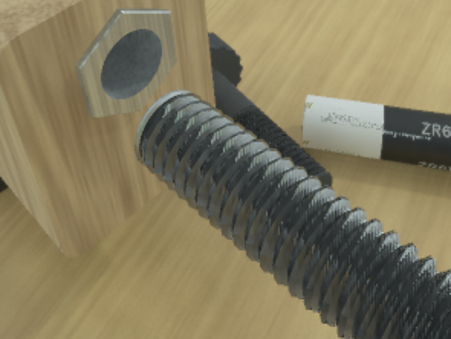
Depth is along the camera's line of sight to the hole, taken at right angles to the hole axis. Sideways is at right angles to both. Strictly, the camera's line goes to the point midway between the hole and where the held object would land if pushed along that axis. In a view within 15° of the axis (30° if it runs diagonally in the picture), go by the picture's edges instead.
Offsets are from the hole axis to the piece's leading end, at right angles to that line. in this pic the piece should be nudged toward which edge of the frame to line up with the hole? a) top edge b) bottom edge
a
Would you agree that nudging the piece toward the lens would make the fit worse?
Yes
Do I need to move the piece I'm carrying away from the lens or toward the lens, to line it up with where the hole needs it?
I need to move it away from the lens.
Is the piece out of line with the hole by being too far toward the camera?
Yes
